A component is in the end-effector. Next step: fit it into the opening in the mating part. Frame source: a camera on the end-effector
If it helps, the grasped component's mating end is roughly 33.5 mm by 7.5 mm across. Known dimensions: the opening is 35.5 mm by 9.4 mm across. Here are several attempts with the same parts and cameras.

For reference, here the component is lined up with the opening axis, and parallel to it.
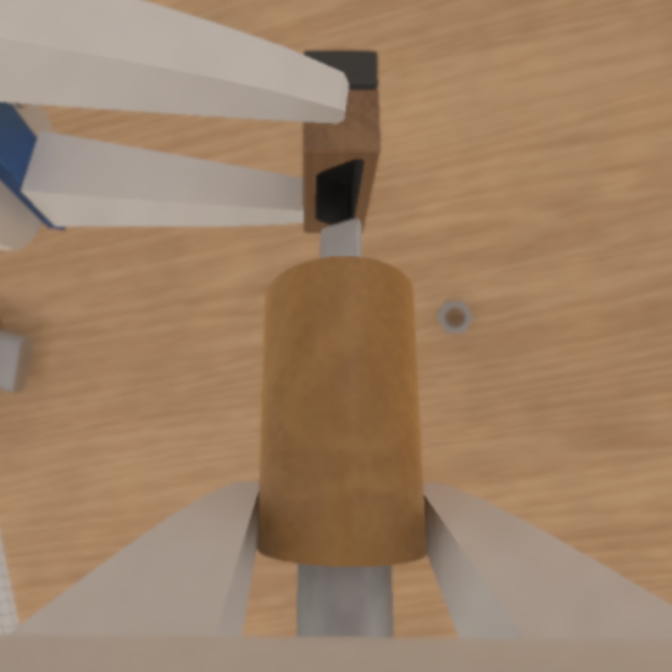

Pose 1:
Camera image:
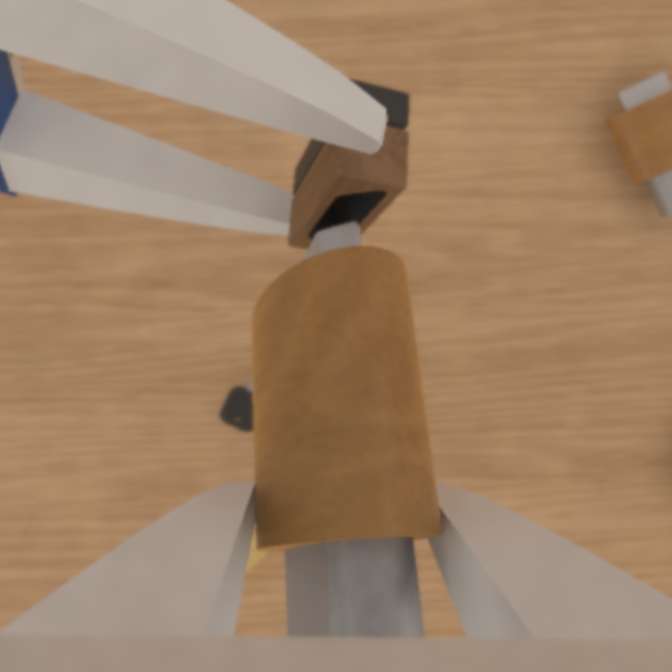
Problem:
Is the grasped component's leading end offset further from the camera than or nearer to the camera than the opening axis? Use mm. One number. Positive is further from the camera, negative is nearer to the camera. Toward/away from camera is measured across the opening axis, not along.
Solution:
-1.2
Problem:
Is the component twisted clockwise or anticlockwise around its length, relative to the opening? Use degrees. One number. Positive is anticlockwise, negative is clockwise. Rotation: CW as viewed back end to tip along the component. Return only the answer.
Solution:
2.1
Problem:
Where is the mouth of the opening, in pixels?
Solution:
(340, 221)
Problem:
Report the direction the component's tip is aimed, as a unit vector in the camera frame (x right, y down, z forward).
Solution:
[-0.06, -0.90, 0.43]

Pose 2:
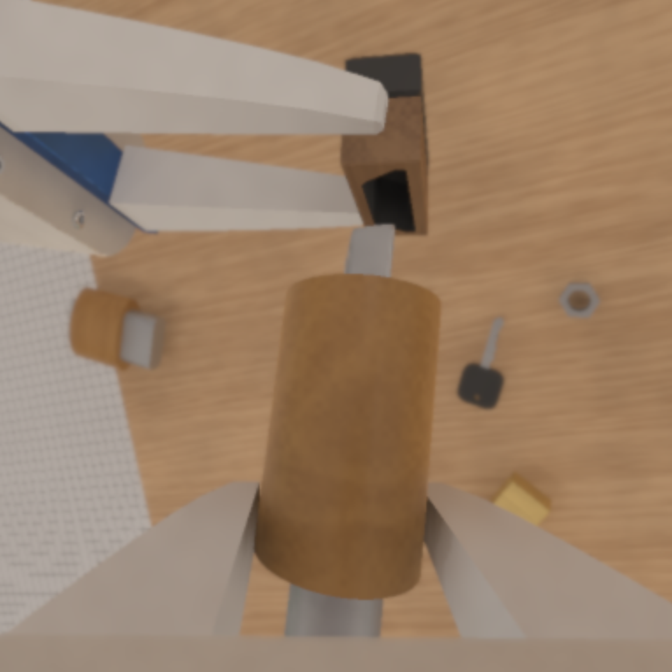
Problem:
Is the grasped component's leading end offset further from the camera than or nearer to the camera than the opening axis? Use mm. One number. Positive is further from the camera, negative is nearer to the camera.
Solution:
-5.1
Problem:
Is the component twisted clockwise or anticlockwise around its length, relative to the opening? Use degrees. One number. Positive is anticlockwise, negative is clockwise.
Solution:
-12.3
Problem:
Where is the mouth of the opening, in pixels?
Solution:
(389, 205)
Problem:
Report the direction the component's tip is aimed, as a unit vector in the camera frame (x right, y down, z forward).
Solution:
[0.12, -0.97, 0.21]

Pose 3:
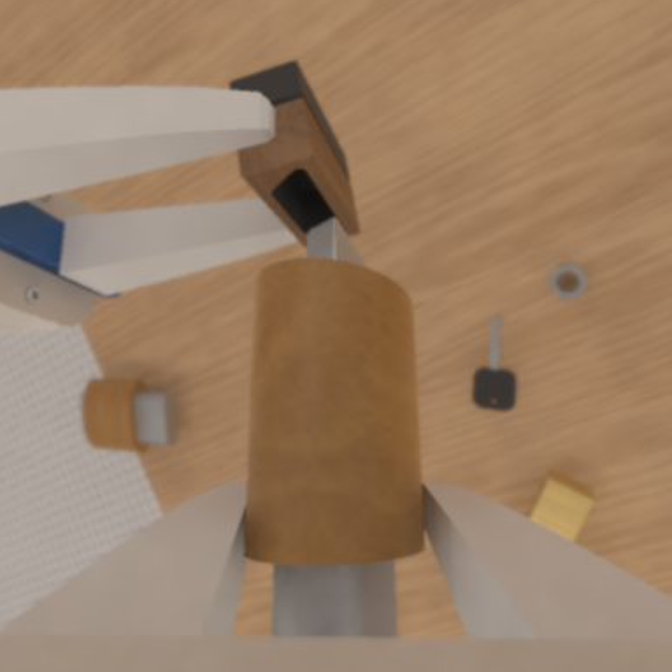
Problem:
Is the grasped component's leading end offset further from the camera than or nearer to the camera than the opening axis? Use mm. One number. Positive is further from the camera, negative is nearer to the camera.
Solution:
-0.9
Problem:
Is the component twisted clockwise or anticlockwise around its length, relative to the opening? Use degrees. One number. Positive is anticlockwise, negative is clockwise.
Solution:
-1.2
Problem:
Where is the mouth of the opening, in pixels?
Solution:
(307, 209)
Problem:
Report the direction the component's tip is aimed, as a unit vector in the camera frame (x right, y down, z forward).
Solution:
[0.01, -0.95, 0.33]

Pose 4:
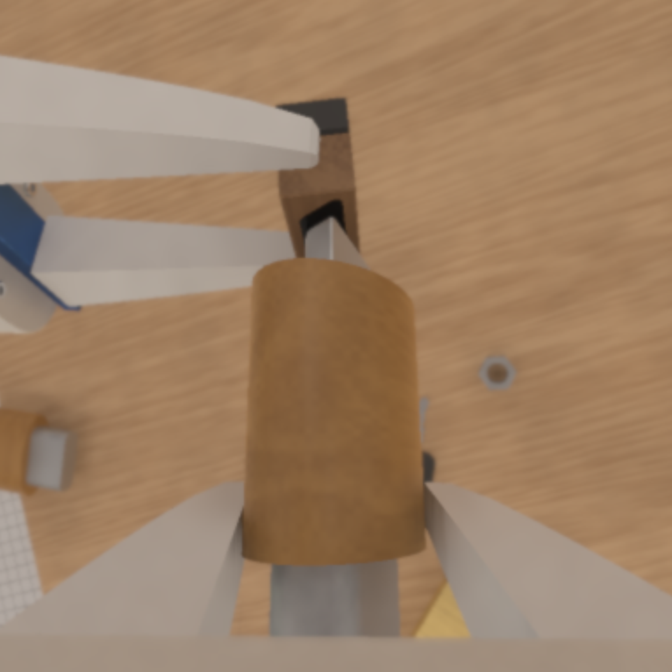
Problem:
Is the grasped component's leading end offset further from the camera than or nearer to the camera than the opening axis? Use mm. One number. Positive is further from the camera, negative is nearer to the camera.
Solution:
-3.2
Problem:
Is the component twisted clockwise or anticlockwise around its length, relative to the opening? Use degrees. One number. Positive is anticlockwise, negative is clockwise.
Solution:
12.2
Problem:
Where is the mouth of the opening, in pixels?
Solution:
(325, 244)
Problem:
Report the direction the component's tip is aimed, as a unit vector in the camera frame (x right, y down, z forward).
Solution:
[0.01, -0.95, 0.33]

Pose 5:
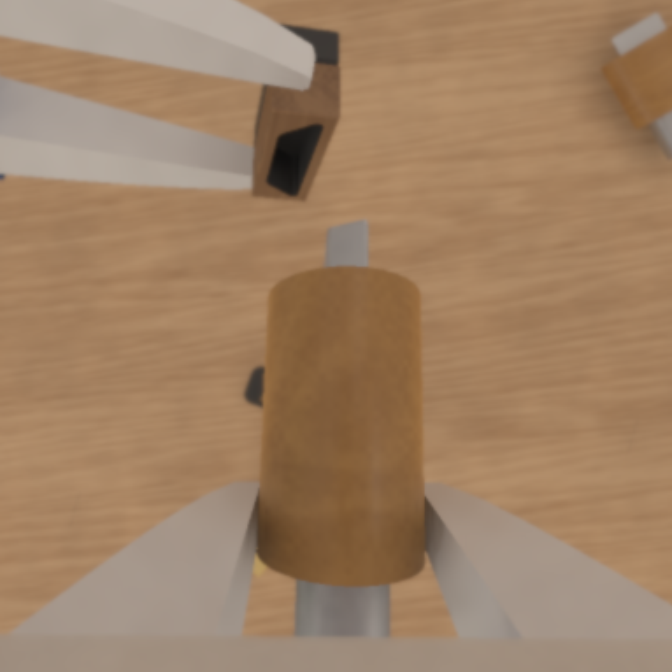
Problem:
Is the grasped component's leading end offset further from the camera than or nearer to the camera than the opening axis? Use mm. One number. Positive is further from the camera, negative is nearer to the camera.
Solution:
-12.8
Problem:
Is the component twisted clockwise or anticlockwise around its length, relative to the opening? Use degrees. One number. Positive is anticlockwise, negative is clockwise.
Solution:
10.5
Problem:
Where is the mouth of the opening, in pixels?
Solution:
(290, 162)
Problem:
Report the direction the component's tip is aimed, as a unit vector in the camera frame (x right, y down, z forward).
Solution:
[0.03, -0.97, 0.25]

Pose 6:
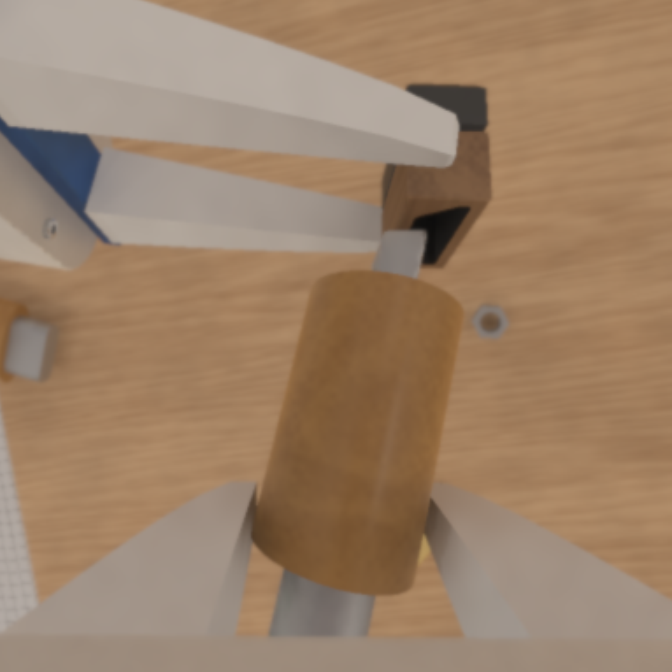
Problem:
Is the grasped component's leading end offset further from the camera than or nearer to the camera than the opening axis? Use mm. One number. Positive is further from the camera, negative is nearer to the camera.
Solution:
-1.1
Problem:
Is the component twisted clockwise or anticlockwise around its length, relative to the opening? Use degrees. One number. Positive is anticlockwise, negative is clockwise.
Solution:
0.0
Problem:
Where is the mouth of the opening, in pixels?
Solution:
(428, 238)
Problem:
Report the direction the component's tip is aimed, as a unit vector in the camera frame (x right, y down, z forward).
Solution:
[0.24, -0.94, 0.23]

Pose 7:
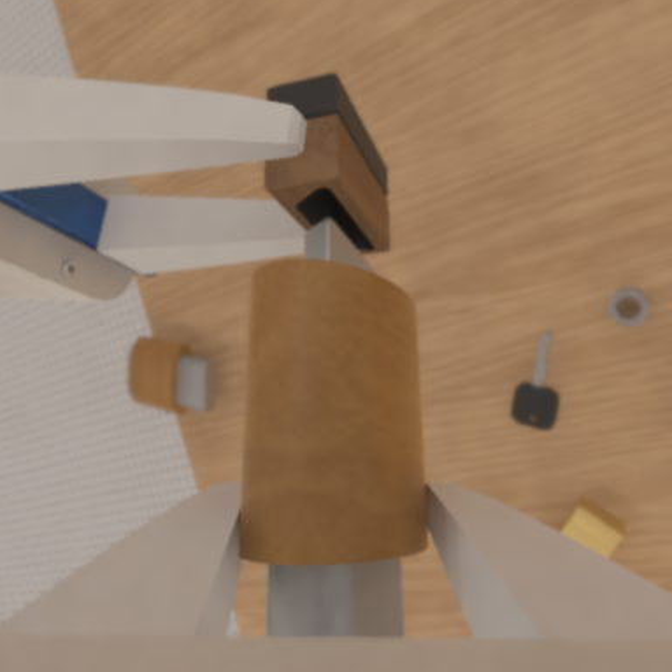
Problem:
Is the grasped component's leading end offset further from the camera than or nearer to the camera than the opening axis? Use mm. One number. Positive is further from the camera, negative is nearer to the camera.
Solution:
0.2
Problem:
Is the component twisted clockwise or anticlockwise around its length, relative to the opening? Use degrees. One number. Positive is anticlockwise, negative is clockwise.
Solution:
0.0
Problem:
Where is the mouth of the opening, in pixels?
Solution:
(334, 224)
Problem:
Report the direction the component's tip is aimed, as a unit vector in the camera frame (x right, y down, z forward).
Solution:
[0.01, -0.95, 0.33]
